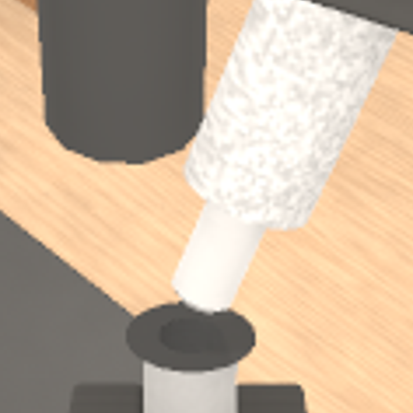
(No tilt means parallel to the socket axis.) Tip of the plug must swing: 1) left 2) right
2
